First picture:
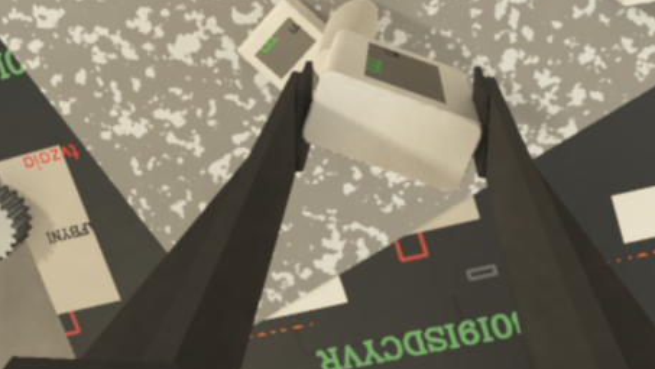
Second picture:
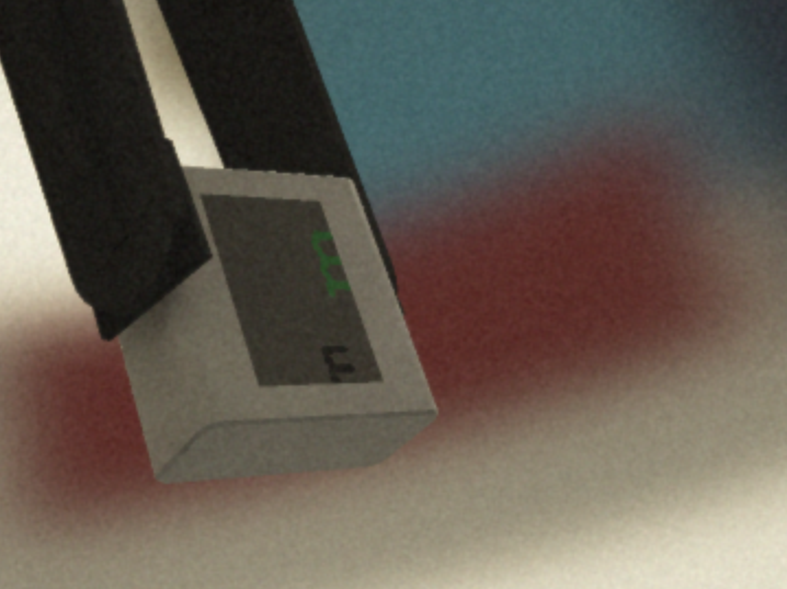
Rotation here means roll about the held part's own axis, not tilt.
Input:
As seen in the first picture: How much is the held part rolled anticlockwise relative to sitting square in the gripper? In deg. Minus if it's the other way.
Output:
-19
